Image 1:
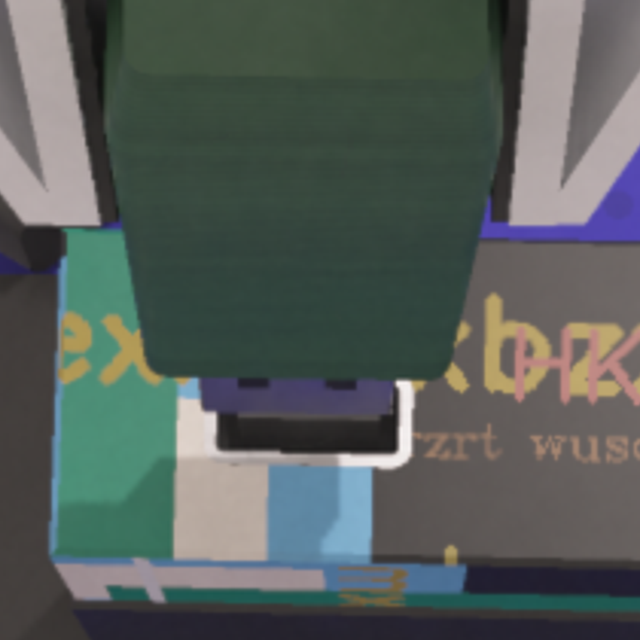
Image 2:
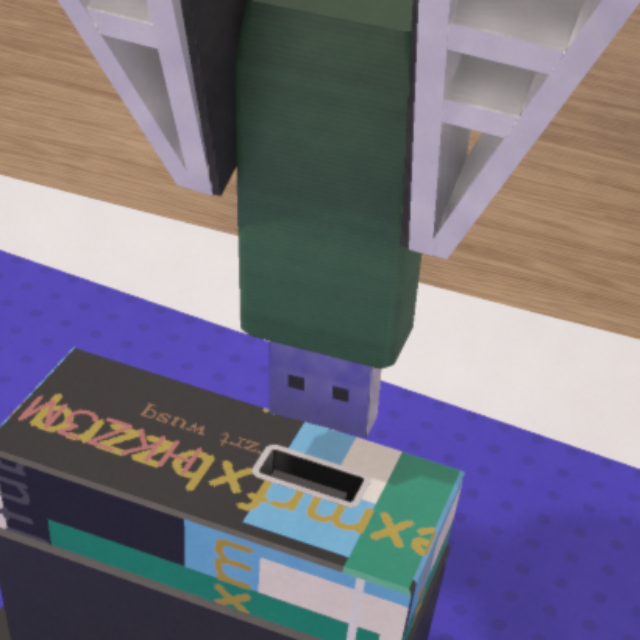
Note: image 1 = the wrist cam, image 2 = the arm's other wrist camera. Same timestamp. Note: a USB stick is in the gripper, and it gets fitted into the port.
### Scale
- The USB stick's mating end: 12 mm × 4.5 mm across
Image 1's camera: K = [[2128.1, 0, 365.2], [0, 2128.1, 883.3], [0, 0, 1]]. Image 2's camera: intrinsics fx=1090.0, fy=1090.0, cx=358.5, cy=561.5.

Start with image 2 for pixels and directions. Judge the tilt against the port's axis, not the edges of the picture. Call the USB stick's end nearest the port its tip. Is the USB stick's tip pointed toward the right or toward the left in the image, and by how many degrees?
Toward the right, 2.7°
